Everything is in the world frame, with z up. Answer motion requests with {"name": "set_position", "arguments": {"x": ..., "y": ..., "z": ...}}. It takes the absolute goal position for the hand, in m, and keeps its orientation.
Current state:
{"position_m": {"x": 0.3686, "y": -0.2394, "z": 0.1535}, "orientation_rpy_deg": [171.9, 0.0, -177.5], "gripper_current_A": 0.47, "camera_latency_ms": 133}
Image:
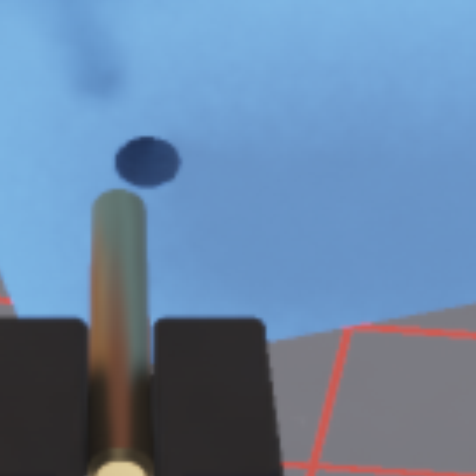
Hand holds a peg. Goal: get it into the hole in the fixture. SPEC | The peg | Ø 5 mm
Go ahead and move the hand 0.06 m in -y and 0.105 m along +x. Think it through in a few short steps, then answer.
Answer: Now at {"x": 0.3686, "y": -0.2394, "z": 0.1535}
Move by {"x": 0.1050, "y": -0.0600, "z": 0.0000}
x: 0.3686 + 0.1050 = 0.4736
y: -0.2394 - 0.0600 = -0.2994
z: 0.1535 + 0.0000 = 0.1535
Final answer: {"name": "set_position", "arguments": {"x": 0.4736, "y": -0.2994, "z": 0.1535}}

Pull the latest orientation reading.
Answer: [171.9, 0.0, -177.5]

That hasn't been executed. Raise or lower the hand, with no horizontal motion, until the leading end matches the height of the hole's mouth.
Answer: {"name": "set_position", "arguments": {"x": 0.3686, "y": -0.2394, "z": 0.1430}}
